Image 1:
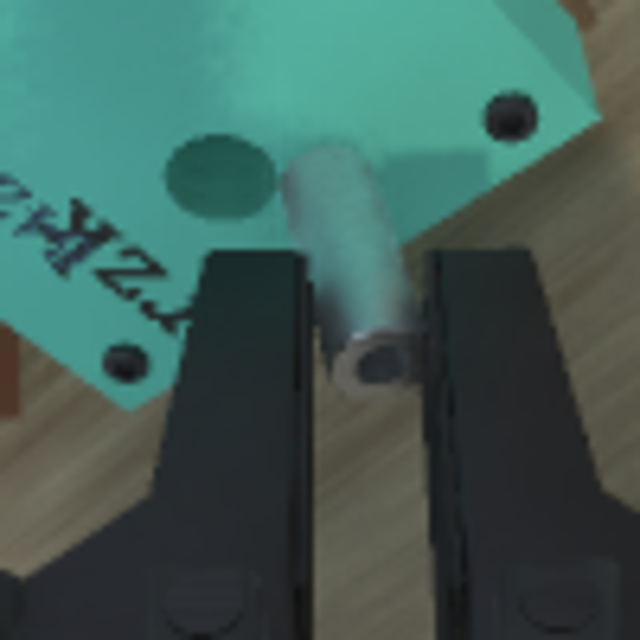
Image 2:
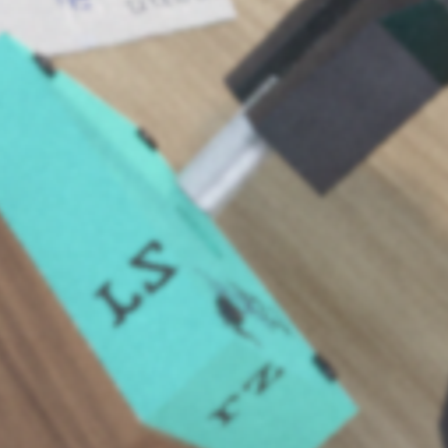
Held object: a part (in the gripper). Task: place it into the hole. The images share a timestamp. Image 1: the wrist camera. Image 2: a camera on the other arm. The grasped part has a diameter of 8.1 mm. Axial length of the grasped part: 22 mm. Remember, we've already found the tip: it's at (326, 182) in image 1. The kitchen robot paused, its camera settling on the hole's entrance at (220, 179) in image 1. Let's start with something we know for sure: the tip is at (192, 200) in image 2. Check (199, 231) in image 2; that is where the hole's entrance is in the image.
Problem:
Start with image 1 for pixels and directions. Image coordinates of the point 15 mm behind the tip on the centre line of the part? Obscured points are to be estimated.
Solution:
(363, 304)
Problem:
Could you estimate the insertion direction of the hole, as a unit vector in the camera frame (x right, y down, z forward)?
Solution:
[0.00, -0.57, 0.82]
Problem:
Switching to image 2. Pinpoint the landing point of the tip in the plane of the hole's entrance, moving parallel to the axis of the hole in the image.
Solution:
(186, 205)
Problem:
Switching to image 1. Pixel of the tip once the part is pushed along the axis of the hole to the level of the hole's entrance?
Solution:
(326, 173)
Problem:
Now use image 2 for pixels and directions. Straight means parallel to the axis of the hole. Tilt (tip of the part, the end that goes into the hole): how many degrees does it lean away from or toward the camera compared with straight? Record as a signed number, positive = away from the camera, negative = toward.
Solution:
-10.4°
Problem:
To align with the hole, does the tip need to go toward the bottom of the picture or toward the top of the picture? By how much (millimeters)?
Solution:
4.0 mm down
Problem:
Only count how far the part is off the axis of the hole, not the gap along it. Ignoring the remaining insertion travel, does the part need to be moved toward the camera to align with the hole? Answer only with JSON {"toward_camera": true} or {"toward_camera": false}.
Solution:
{"toward_camera": true}
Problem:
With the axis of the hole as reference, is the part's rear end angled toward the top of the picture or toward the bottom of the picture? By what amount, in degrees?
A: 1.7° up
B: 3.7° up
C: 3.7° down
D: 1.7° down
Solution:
B
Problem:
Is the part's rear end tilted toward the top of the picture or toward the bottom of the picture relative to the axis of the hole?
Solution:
Up
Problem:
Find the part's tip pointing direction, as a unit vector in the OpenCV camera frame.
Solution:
[-0.71, 0.70, -0.13]
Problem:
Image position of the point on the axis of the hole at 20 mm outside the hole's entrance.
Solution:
(302, 137)
